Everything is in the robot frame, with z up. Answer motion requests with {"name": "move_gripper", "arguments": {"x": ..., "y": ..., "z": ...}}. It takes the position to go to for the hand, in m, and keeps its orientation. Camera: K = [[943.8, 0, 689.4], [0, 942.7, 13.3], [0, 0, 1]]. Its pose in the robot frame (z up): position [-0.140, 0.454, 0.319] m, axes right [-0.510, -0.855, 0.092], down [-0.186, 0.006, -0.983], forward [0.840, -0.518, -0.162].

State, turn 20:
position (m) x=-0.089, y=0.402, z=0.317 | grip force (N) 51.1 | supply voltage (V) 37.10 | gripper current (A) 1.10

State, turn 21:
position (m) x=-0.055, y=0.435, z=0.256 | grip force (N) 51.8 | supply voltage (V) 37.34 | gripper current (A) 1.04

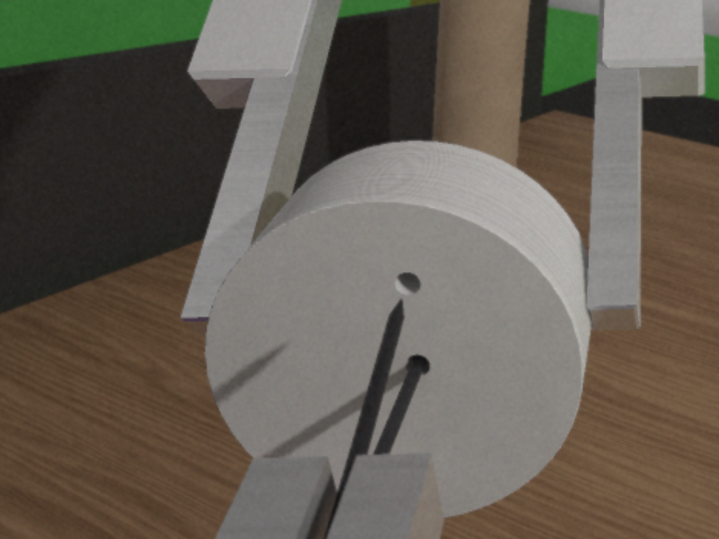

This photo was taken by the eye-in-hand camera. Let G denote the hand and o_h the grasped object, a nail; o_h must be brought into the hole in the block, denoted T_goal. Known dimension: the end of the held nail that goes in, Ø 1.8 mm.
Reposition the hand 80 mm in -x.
{"name": "move_gripper", "arguments": {"x": -0.135, "y": 0.435, "z": 0.256}}
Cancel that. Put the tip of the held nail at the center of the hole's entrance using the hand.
{"name": "move_gripper", "arguments": {"x": -0.046, "y": 0.432, "z": 0.253}}
